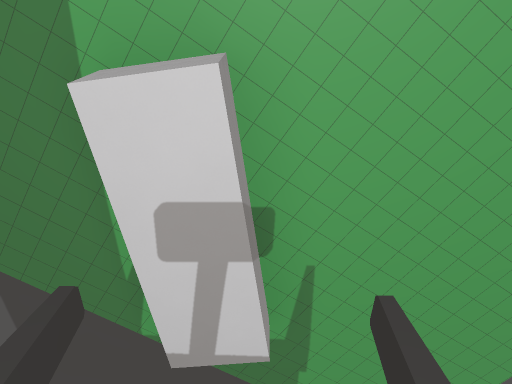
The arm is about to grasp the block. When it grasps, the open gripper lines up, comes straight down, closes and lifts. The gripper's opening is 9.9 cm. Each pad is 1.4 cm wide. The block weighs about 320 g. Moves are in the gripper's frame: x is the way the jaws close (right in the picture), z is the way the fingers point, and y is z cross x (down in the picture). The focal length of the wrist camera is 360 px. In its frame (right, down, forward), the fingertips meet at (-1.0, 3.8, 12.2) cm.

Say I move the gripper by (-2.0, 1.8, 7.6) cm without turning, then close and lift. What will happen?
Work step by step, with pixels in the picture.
Open fingertips: (114, 220) and (293, 225)
Their height above the table: 1.3 cm
Way in: clear.
The fingers overlap it by 2.0 cm from their tips.
Width at the pads: 6.4 cm
Once gripped, the pads press on it about 5° from head-on.
Weight: about 320 g
Center of mass: (194, 233), 0.4 cm horizontally from the middle of where it's gripped
The pads can hold that.
Answer: It's held firmly, and lifts cleanly.
